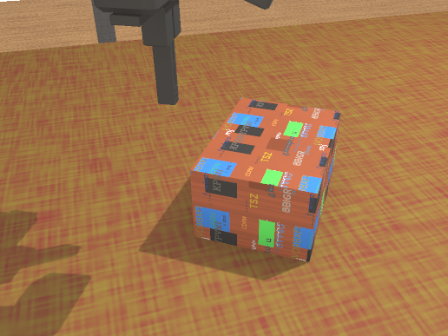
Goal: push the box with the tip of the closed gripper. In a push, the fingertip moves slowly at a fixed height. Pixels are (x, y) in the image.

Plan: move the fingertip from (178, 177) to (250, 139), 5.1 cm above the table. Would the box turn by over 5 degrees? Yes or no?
Yes
